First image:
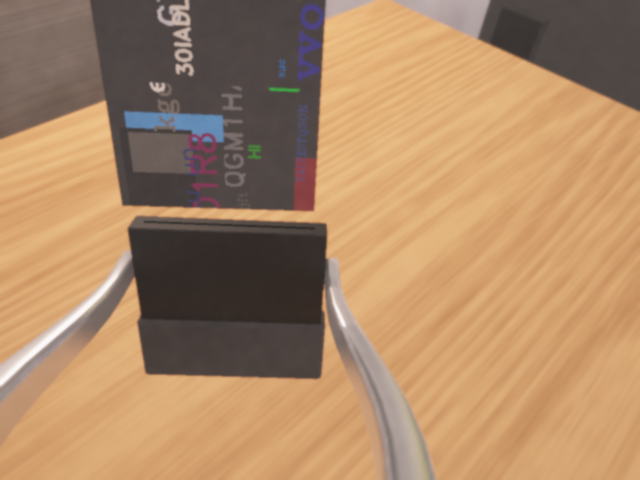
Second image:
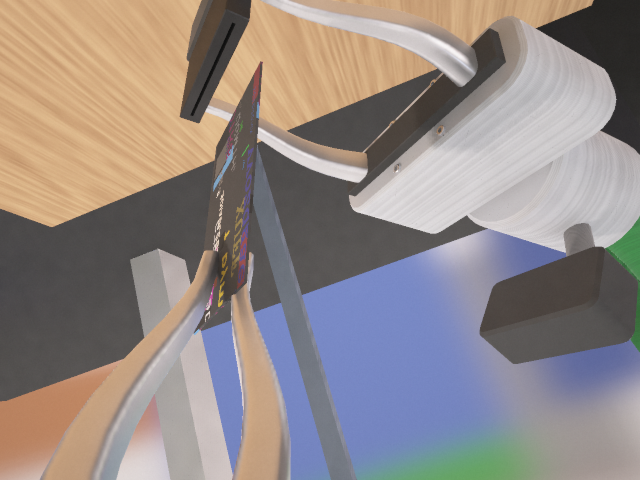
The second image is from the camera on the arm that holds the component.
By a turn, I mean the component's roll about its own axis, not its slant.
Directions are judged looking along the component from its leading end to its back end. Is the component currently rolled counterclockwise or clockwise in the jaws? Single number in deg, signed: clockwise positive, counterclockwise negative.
-24
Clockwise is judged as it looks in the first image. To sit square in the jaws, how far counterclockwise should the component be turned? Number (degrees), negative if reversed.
24
